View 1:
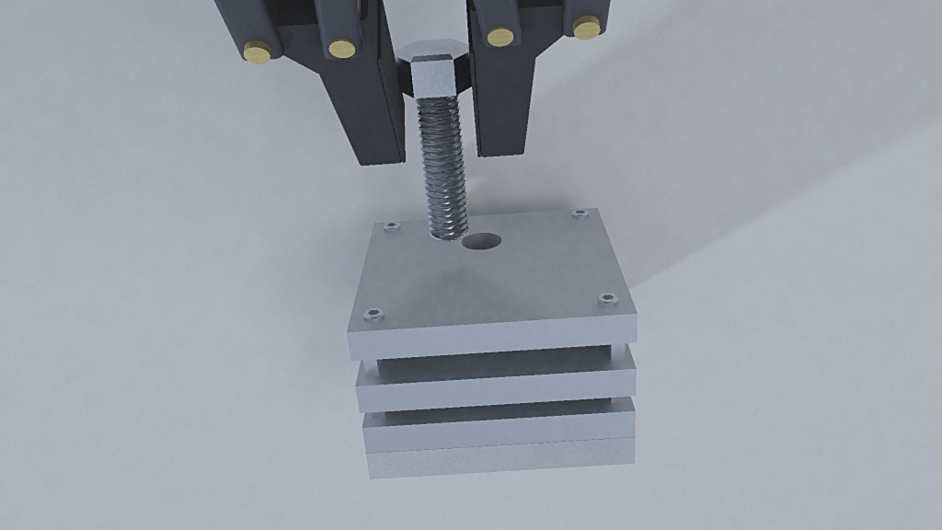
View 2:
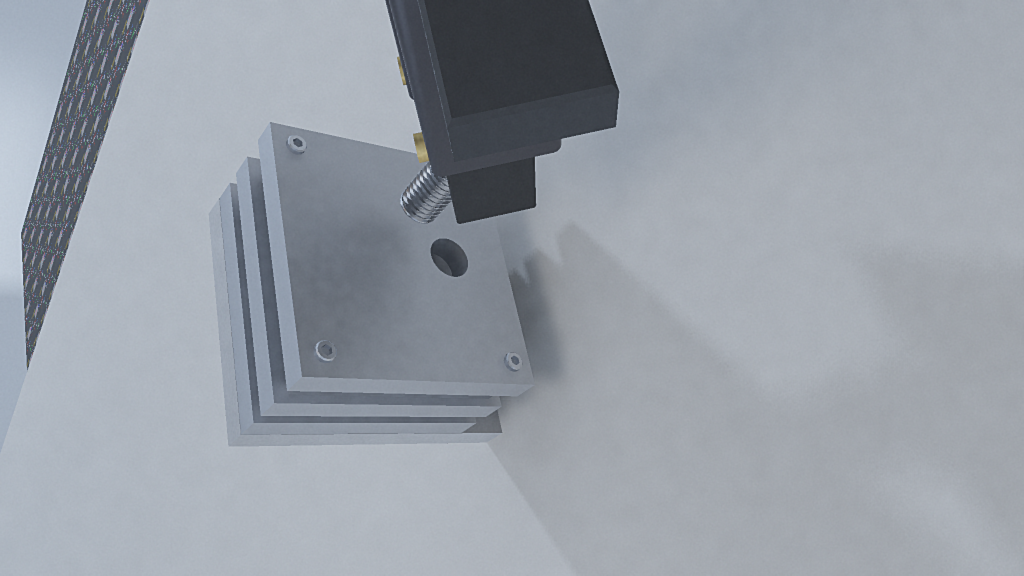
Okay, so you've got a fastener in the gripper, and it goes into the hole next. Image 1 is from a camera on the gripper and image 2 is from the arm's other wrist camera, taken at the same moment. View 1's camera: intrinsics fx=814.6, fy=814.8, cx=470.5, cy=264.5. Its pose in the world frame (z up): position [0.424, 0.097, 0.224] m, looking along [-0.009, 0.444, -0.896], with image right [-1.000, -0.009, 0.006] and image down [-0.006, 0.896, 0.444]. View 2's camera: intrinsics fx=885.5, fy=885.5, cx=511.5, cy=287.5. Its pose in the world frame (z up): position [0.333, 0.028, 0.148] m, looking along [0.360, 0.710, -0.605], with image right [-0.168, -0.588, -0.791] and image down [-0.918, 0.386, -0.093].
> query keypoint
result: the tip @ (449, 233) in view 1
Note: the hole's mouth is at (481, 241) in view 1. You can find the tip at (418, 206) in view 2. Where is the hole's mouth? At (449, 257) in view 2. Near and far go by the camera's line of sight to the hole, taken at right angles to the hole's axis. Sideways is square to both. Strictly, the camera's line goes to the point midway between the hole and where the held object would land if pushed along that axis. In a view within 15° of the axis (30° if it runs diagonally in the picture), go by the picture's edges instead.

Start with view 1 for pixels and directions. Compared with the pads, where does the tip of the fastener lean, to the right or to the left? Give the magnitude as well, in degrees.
0°
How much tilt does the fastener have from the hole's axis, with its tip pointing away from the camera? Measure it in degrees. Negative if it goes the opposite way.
2
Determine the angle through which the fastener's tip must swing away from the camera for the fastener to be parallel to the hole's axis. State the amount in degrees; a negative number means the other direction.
-2
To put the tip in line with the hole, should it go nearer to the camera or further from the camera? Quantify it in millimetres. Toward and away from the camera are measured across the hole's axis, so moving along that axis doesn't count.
12 mm further
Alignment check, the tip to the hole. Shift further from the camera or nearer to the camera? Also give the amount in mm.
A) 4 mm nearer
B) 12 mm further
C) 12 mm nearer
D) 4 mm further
B
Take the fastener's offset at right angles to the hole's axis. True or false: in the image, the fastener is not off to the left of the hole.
False
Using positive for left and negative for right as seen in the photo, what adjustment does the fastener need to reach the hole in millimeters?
-8 mm
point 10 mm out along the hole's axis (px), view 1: (478, 205)
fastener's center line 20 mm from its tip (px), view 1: (442, 156)
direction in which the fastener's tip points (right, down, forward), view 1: [0.07, 0.88, 0.48]
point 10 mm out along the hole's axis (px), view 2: (471, 236)
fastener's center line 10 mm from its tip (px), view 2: (439, 182)
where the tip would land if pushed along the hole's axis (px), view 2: (400, 224)
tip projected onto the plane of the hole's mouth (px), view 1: (452, 263)
